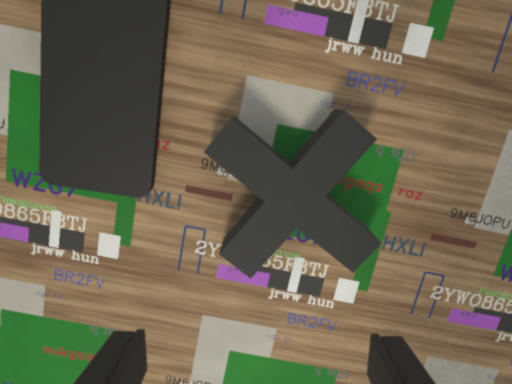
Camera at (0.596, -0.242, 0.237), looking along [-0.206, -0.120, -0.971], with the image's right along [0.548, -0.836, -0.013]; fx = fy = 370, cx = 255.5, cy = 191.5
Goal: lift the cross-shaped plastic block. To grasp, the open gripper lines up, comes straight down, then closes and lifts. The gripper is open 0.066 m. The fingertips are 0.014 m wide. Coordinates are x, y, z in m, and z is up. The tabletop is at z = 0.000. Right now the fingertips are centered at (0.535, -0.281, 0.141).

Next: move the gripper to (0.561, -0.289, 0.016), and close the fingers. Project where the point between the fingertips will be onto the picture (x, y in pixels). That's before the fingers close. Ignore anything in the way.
(292, 193)

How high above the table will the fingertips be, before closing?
0.016 m

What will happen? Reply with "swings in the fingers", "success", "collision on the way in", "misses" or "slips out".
success

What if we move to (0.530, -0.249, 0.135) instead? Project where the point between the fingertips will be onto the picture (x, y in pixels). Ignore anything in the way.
(158, 300)

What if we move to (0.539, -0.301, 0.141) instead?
(318, 375)

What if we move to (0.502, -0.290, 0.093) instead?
(233, 344)

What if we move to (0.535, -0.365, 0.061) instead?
(389, 328)

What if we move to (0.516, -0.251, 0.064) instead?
(187, 249)

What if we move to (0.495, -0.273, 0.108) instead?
(185, 359)
